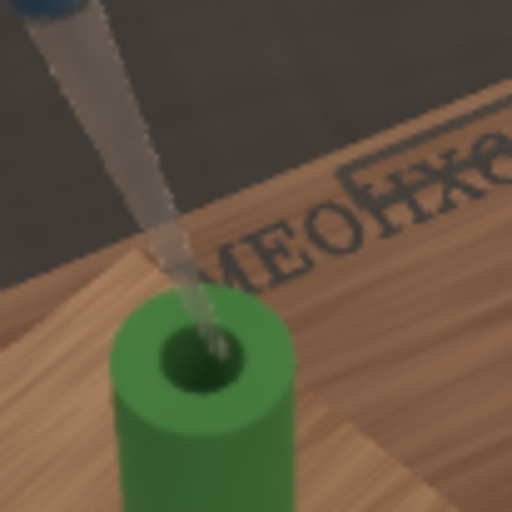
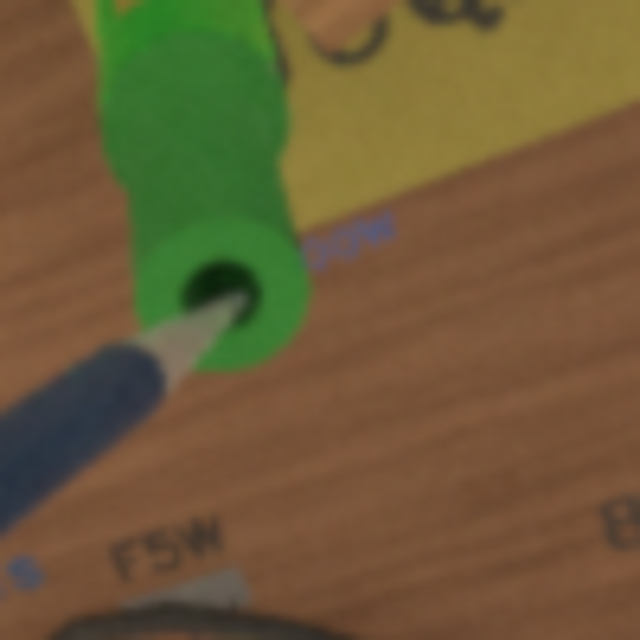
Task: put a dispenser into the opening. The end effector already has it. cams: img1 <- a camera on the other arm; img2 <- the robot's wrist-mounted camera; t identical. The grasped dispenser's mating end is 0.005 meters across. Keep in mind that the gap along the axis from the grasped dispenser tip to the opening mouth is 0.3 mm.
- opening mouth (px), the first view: (202, 358)
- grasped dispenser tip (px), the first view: (220, 356)
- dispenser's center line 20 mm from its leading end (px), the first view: (123, 143)
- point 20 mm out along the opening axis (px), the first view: (193, 180)
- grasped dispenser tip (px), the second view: (239, 300)
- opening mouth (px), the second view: (221, 296)
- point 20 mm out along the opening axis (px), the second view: (238, 410)
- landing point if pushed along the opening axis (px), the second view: (238, 298)
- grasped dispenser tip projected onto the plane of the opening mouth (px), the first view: (221, 359)

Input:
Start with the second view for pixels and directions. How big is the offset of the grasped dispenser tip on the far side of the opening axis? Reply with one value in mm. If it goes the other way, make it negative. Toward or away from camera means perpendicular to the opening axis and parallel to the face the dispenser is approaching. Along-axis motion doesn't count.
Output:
0.4

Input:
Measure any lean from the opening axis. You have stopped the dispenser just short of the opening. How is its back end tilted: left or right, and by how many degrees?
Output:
Left, 14°

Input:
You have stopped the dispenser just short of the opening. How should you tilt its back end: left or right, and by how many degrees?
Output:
Right, 14°

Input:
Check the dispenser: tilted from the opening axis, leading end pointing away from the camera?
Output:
yes

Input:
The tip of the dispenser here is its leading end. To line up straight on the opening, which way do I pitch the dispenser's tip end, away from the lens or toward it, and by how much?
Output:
Toward the lens, 17°
